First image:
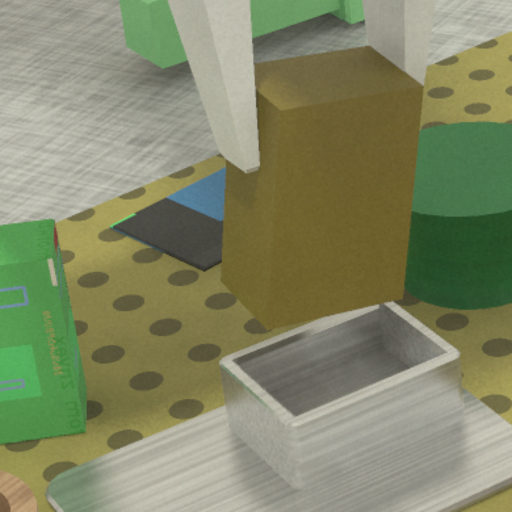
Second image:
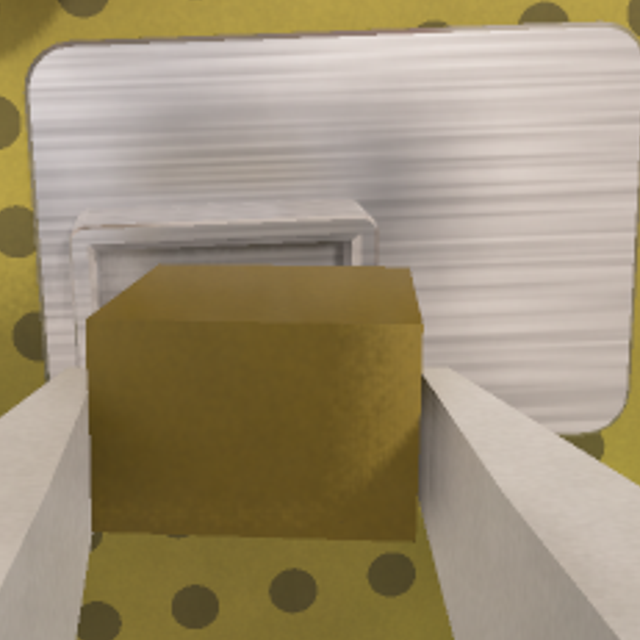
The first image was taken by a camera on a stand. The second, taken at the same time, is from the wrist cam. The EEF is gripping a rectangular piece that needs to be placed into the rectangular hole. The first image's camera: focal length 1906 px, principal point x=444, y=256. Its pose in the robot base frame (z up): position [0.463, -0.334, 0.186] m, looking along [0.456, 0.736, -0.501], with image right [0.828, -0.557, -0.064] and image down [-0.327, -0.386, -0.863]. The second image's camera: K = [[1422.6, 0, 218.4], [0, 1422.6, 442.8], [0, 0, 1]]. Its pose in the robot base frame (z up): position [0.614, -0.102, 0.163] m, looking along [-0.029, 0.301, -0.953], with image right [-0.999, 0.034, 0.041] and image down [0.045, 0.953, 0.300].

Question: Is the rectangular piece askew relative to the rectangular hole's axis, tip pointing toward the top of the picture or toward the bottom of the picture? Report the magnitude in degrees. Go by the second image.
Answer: 4° down
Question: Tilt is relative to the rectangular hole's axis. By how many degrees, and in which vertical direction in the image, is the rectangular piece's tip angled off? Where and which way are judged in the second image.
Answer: 4° down
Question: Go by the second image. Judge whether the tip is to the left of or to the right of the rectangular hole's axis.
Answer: right
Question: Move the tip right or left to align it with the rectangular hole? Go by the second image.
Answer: left
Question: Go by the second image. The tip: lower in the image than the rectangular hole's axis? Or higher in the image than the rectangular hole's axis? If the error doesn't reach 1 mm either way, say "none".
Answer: higher
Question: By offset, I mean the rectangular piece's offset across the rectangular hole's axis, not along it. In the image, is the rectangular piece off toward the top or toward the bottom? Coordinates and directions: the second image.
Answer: Top
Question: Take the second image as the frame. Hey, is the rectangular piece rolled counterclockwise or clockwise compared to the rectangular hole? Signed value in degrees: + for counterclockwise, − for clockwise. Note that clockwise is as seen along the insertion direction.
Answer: -2
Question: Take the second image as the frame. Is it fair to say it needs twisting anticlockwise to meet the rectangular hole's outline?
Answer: Yes
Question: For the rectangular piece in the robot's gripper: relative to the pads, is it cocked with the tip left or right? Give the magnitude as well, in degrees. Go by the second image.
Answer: 6° right
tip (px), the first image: x=311, y=290
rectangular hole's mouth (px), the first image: x=339, y=356
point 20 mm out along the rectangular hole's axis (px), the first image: x=329, y=267
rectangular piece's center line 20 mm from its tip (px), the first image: x=318, y=194
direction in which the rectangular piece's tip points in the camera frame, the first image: [-0.10, 0.87, 0.49]
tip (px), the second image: x=282, y=347
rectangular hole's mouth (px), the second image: x=227, y=335
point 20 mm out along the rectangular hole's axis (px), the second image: x=235, y=375
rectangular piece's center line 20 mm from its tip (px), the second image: x=270, y=380
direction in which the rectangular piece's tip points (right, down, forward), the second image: [0.10, -0.23, 0.97]
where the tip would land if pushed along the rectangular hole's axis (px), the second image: x=270, y=313
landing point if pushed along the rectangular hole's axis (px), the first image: x=321, y=372
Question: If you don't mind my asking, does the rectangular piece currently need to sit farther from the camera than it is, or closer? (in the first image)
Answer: farther
